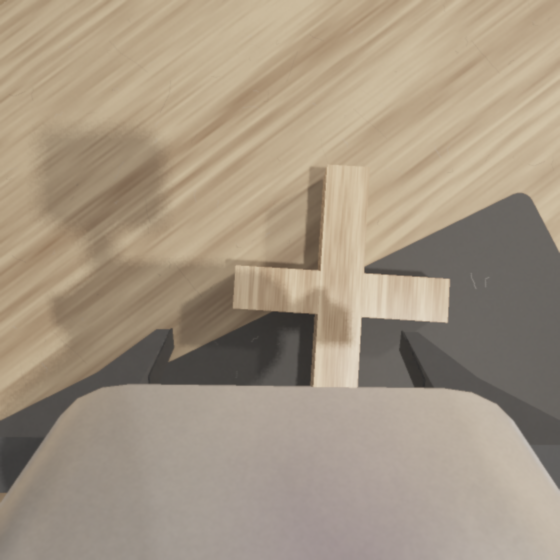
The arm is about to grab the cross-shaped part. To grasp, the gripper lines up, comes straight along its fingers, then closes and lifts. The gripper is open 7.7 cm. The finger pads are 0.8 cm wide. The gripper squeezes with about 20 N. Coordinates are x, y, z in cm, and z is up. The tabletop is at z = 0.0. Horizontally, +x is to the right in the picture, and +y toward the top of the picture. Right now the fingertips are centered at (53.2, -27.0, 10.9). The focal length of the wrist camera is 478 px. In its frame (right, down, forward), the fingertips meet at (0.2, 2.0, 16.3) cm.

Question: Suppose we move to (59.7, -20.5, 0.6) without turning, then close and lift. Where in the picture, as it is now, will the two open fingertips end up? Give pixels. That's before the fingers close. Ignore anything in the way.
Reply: (333, 207) and (472, 208)

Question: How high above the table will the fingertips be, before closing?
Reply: 0.6 cm

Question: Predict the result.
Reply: A finger hits the cross-shaped part on the way in.
